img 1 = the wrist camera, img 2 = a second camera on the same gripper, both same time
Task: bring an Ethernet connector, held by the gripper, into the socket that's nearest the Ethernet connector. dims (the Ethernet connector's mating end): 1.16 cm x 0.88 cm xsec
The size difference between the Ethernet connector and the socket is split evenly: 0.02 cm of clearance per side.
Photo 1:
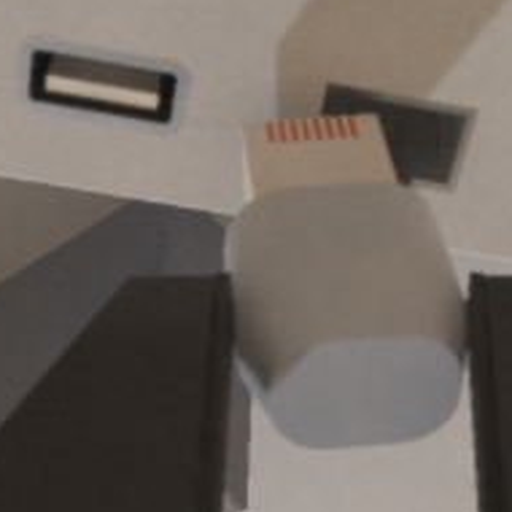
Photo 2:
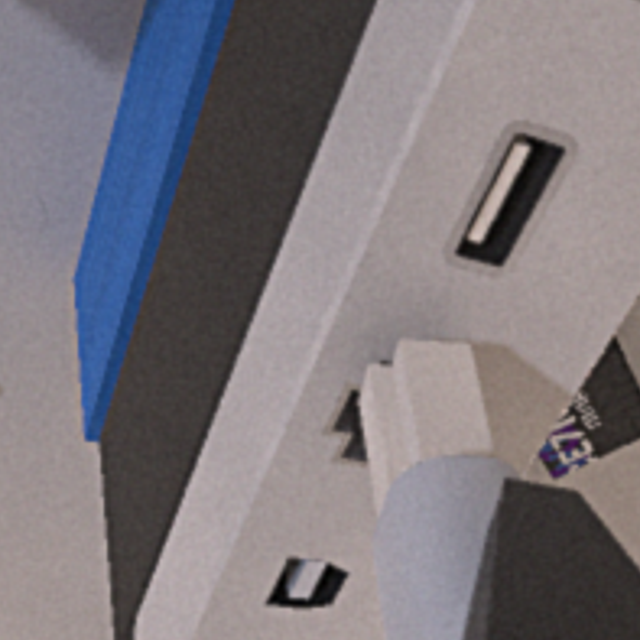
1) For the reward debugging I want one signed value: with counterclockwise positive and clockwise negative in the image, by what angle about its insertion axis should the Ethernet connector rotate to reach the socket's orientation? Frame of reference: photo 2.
-12°
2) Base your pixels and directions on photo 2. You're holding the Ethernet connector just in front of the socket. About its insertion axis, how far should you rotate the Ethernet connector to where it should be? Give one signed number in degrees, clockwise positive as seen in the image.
+12°
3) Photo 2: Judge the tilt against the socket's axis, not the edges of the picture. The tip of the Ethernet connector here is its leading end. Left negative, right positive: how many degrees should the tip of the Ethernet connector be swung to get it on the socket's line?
-4°
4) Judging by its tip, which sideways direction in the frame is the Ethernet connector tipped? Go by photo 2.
Right
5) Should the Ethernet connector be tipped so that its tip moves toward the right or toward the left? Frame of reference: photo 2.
Its tip should move toward the left.
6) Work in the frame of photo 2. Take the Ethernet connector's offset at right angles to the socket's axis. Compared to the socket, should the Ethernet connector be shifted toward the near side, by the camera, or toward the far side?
Toward the far side, 6.6 mm.
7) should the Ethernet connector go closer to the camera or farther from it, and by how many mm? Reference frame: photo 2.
farther from the camera, 6.6 mm
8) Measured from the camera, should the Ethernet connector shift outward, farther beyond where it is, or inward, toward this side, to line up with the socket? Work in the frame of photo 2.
Outward
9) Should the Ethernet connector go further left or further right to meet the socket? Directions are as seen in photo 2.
left
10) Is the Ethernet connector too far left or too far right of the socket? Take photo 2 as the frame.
right
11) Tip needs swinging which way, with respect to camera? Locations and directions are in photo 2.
Away from the camera.
